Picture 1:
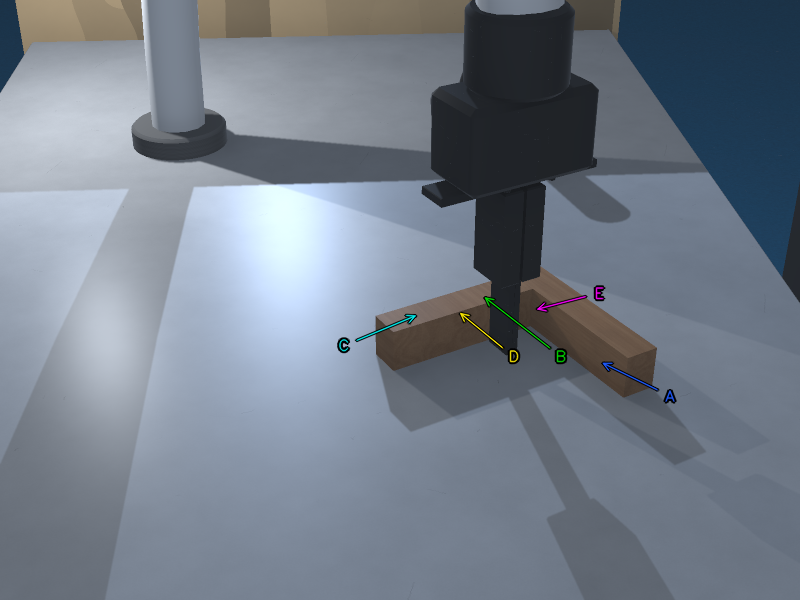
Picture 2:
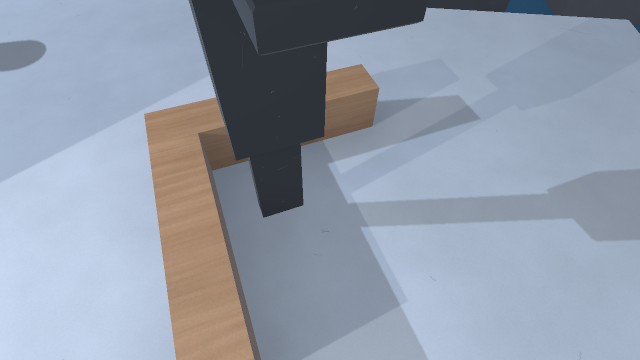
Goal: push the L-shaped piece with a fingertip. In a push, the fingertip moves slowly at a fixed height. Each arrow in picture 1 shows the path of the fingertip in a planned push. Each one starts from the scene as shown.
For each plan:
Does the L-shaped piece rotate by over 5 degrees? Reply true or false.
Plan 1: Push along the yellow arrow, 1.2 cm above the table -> true
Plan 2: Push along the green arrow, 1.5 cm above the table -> false
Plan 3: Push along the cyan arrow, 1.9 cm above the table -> true
